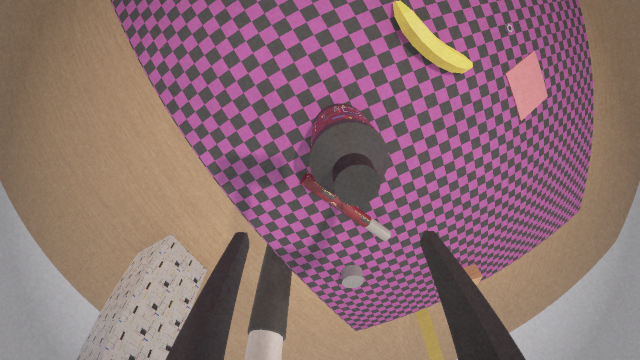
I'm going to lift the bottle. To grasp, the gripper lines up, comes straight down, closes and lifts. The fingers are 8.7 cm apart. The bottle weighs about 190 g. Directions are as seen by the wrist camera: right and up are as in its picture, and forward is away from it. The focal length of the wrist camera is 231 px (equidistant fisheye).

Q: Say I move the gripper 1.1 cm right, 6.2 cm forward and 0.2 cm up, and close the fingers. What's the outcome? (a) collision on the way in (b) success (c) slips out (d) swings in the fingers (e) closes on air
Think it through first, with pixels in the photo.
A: Open fingertips: (287, 215) and (401, 214)
Their height above the table: 10.0 cm
Way in: clear.
Between the pads: nothing. They close 1.7 cm to the side of it.
Answer: e

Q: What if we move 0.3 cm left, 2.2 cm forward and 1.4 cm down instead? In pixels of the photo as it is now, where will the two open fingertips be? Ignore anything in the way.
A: (254, 251) and (400, 250)

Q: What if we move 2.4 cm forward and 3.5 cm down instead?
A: (263, 281) and (401, 279)

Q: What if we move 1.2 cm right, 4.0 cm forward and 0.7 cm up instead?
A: (284, 213) and (414, 212)

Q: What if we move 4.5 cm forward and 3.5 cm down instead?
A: (270, 269) and (392, 268)

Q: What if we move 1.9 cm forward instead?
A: (258, 229) and (408, 229)

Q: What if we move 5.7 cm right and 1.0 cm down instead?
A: (366, 257) and (499, 243)

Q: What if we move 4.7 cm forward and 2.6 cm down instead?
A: (270, 257) and (392, 256)

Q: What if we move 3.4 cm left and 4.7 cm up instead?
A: (188, 144) and (358, 142)
